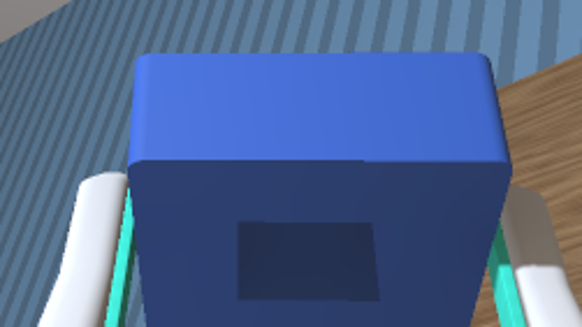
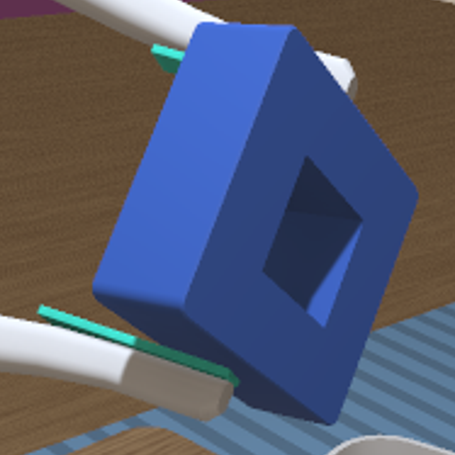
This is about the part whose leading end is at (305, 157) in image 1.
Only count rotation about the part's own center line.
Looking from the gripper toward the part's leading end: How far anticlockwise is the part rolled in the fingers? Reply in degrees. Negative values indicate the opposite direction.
0
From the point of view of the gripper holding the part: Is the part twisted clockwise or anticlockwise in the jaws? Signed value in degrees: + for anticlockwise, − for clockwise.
0
